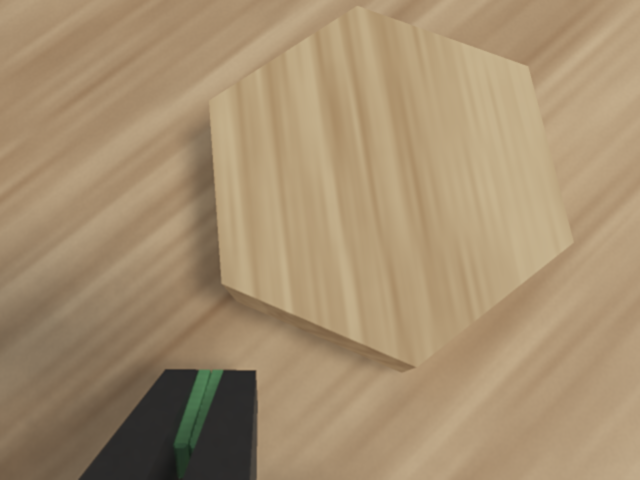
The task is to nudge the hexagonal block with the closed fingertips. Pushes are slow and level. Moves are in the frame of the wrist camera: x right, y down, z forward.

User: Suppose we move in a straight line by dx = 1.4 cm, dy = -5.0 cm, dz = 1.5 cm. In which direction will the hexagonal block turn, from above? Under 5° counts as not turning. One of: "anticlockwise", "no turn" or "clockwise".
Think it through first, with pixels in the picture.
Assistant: The push goes from [213, 383] to [290, 133].
In the picture, it goes mostly up.
The center of mass is at [379, 186]. Projected to the push's height, it's at [380, 181].
The push's line passes left of the center of mass.
Pushing up, left of the center of mass, turns it clockwise.
Answer: clockwise

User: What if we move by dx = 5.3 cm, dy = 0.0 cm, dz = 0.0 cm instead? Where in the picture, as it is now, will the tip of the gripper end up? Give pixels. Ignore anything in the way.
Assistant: [492, 383]

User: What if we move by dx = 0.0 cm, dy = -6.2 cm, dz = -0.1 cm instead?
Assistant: [212, 58]

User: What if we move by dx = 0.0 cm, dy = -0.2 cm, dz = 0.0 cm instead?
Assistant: [213, 375]
